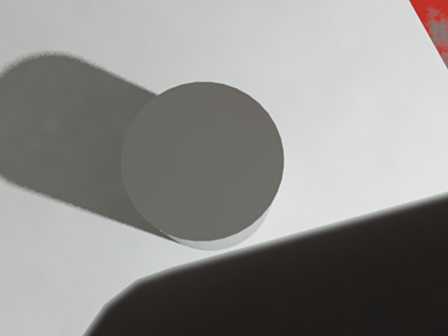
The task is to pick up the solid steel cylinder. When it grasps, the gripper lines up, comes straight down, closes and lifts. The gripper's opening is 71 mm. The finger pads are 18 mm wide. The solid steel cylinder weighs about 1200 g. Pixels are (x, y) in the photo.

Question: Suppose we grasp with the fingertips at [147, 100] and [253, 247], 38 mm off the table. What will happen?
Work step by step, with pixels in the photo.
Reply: Way in: clear.
The fingers overlap it by 23 mm from their tips.
Width at the pads: 56 mm
Once gripped, the pads press on it head-on.
Weight: about 1200 g
Center of mass: [207, 175], 2 mm horizontally from the middle of where it's gripped
The pads can hold that.
Answer: It's held firmly, and lifts cleanly.
